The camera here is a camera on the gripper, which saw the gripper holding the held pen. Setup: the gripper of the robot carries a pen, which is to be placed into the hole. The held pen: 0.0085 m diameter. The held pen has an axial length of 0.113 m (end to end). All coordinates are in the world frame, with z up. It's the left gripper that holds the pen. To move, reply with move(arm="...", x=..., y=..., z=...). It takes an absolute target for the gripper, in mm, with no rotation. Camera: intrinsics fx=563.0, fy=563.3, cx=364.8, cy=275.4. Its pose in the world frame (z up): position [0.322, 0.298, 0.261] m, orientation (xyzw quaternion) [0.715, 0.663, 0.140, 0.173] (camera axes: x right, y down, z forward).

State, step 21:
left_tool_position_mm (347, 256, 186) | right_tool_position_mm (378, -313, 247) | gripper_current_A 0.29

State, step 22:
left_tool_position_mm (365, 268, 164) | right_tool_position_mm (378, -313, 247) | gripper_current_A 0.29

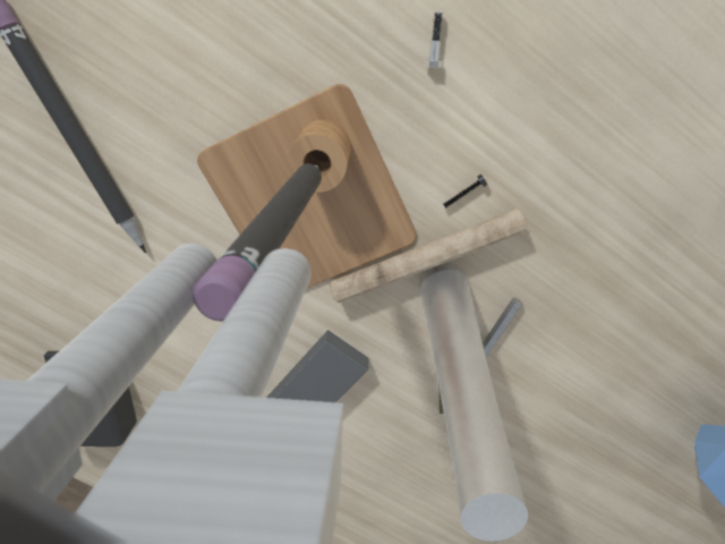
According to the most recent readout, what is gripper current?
0.29 A

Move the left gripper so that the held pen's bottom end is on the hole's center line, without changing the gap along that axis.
move(arm="left", x=368, y=266, z=164)

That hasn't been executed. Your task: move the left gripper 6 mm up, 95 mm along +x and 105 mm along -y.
move(arm="left", x=460, y=163, z=170)
